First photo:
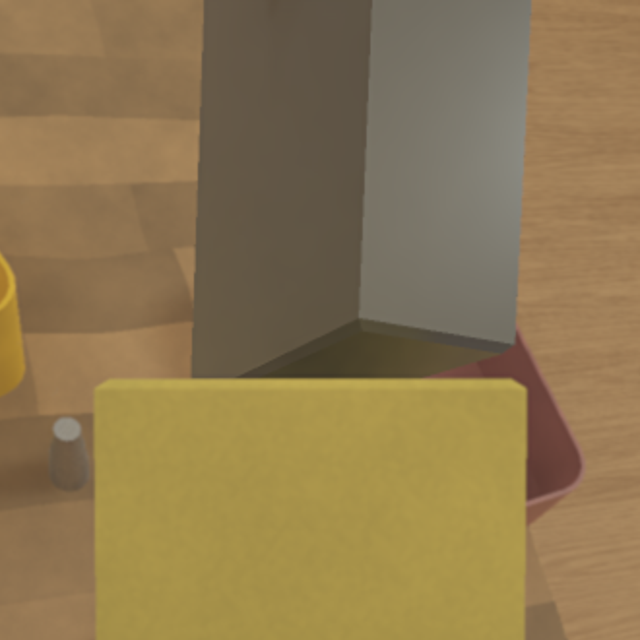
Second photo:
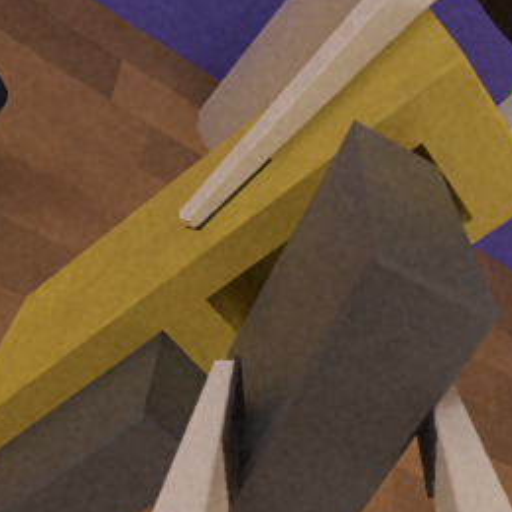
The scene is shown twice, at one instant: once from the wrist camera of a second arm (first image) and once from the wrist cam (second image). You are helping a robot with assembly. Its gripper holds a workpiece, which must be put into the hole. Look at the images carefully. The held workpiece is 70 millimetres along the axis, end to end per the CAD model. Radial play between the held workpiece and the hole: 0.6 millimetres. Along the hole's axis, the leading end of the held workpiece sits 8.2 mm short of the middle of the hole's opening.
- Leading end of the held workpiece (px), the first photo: [321, 384]
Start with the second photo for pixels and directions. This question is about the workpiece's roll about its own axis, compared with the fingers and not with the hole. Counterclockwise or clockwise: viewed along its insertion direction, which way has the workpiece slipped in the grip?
It has slipped clockwise in the grip.
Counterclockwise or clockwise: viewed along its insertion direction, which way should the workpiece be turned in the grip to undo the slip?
It should be turned counterclockwise in the grip.
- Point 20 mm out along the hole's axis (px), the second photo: [340, 300]
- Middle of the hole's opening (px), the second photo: [336, 259]
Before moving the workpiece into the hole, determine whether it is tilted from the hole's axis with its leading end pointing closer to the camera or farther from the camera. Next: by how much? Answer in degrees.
Farther, 2°
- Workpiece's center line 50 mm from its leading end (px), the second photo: [331, 379]
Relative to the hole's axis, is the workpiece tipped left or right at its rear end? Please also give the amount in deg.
Left, 1°
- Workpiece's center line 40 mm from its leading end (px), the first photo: [333, 82]
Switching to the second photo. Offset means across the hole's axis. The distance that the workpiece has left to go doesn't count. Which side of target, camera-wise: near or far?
Near.
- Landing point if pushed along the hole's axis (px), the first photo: [321, 445]
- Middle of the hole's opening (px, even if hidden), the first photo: [293, 445]
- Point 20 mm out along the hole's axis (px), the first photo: [293, 296]
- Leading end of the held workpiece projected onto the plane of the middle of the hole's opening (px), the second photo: [326, 247]
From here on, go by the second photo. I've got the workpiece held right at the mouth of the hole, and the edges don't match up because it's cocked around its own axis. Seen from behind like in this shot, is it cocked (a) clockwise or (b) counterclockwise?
b
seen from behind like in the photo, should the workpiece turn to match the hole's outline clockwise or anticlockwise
clockwise
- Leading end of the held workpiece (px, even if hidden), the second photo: [327, 263]
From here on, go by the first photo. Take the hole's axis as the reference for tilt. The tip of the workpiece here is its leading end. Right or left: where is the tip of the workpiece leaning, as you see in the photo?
left
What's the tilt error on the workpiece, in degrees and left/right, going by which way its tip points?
2° left
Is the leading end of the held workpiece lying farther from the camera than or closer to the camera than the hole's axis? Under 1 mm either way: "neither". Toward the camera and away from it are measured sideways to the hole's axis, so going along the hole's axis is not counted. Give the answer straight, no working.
neither
